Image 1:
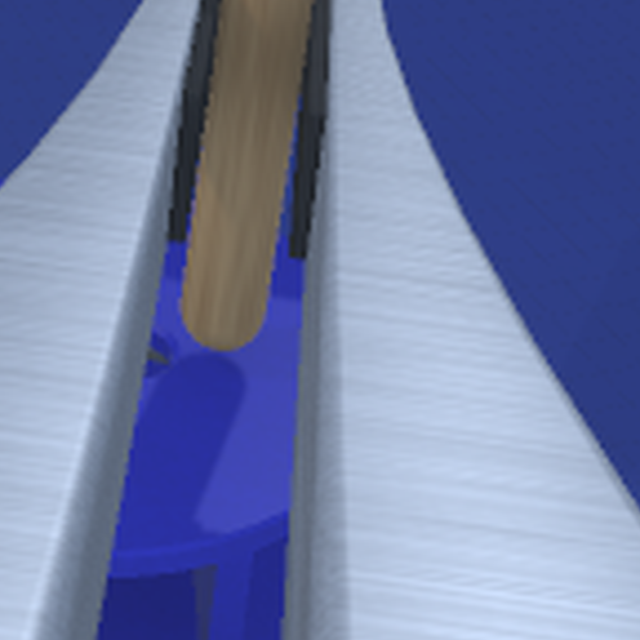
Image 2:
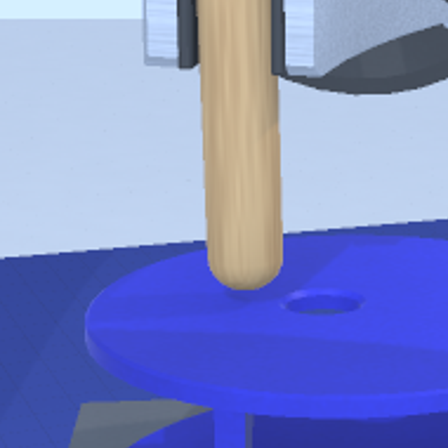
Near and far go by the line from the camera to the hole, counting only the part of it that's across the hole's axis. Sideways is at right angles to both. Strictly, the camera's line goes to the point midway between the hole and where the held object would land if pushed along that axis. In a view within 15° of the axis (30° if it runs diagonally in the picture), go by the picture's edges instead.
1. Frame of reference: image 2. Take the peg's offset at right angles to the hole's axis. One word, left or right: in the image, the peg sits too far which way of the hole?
left
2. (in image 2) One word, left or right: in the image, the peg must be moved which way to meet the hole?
right
